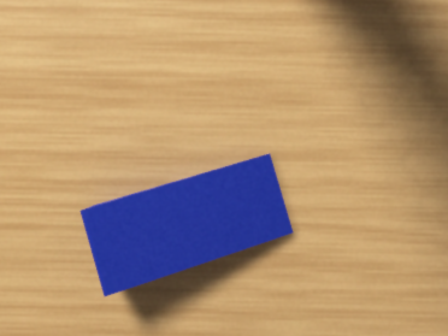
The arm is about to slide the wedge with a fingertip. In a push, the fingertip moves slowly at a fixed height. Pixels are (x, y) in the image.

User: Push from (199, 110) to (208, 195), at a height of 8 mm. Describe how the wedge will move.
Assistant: It slides, and turns clockwise by about 25° (seen from above).
